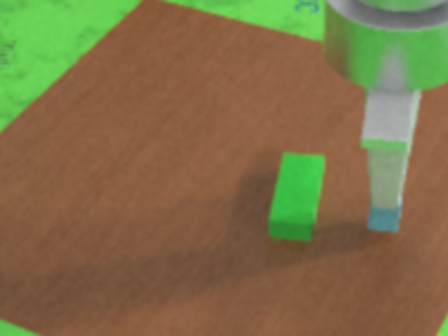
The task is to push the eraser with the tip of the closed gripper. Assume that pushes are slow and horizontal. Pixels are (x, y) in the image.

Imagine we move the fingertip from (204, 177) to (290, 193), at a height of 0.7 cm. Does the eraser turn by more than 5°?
No
